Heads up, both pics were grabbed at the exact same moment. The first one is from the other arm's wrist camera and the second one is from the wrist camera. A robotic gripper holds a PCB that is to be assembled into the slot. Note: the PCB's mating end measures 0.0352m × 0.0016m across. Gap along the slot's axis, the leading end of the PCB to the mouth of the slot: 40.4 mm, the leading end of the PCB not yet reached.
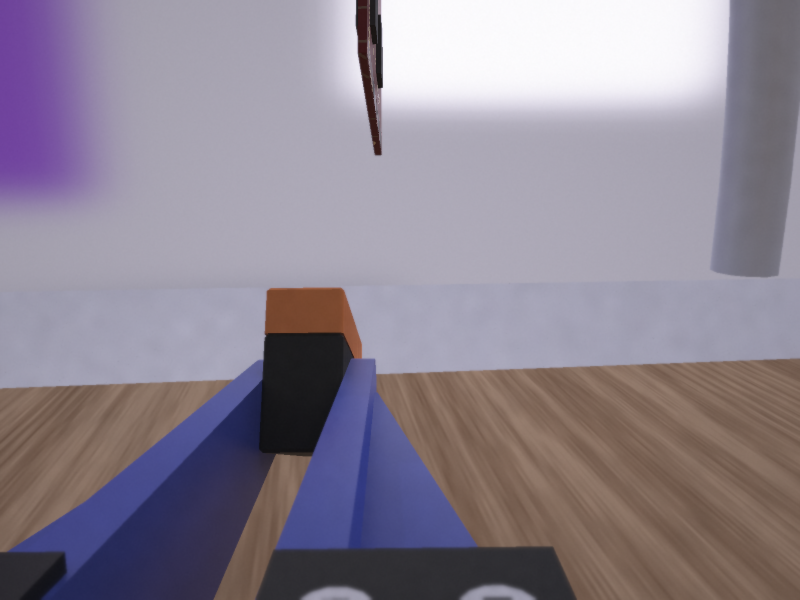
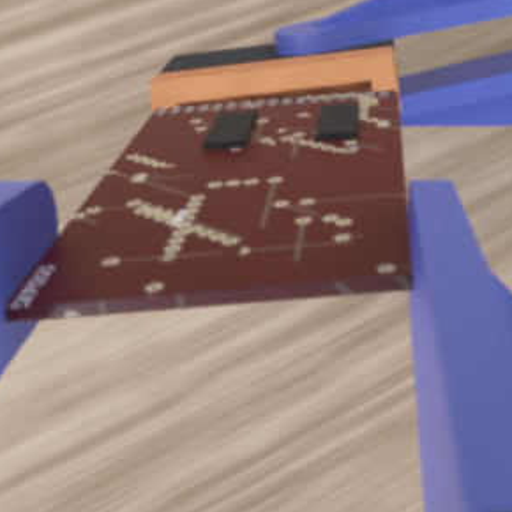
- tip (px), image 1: (371, 112)
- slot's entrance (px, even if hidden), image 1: (323, 321)
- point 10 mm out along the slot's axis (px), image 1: (324, 269)
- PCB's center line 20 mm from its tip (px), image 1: (371, 25)
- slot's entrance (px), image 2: (275, 99)
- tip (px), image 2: (277, 103)
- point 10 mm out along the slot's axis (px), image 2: (270, 113)
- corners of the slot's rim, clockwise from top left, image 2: (177, 104), (371, 81), (372, 93), (179, 116)
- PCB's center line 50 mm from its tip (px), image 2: (233, 229)
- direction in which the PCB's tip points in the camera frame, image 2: [-0.02, -0.21, 0.98]
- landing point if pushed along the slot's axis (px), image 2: (297, 47)
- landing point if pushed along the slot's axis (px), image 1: (370, 313)
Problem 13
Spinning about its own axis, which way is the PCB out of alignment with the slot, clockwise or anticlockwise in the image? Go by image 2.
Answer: It's out clockwise.
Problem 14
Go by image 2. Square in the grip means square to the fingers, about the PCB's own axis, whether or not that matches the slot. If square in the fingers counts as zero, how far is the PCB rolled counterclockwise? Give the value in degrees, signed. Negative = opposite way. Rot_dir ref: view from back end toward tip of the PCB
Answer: 4.7
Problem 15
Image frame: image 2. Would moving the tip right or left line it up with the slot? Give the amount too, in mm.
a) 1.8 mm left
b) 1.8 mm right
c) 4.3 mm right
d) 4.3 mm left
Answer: d
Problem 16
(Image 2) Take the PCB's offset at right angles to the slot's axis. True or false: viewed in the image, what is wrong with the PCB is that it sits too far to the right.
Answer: True
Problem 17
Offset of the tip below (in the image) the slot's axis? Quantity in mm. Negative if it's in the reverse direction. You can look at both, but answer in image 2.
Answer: -9.6
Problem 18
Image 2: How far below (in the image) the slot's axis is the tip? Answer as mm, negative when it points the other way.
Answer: -9.6
